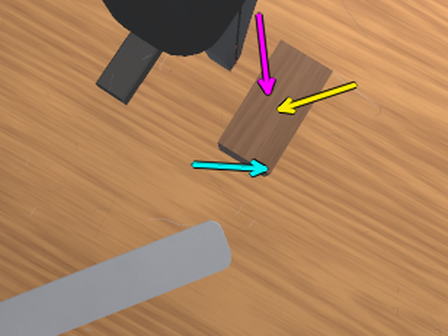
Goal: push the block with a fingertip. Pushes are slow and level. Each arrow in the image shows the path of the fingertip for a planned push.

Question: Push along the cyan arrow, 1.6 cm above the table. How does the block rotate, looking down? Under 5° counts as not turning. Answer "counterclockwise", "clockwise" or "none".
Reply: counterclockwise
